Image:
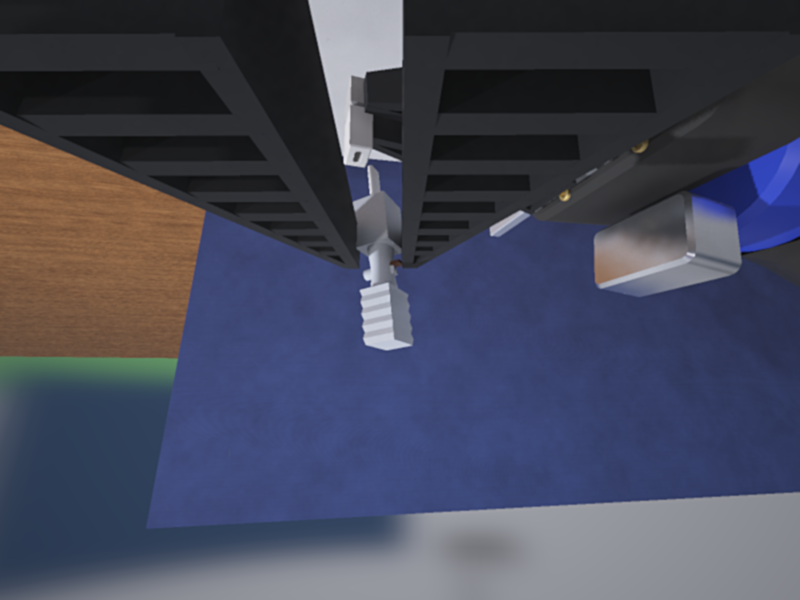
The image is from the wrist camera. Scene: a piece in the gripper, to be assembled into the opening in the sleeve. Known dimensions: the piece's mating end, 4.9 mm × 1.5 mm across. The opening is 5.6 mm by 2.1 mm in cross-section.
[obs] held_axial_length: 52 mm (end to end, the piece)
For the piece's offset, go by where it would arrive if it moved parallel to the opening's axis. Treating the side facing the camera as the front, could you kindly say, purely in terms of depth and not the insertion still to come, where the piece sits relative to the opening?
Behind it
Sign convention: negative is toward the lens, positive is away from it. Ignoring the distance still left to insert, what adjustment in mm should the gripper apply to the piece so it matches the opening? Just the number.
-0.9
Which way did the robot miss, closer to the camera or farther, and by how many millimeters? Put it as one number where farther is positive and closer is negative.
+0.9 mm
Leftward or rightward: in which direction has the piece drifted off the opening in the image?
Rightward
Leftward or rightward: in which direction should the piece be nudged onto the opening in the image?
Leftward
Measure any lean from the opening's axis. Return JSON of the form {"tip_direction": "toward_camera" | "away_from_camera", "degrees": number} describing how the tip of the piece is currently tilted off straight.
{"tip_direction": "away_from_camera", "degrees": 6}
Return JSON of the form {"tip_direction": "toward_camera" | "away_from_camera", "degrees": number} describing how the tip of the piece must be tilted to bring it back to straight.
{"tip_direction": "toward_camera", "degrees": 6}
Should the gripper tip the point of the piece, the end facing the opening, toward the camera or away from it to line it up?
Toward the camera
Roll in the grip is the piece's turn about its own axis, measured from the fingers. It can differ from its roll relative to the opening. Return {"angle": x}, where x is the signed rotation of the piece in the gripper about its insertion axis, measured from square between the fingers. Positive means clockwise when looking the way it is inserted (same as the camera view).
{"angle": -25}
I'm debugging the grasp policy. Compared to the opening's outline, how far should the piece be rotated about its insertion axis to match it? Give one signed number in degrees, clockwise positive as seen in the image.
41°
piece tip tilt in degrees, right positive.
-5
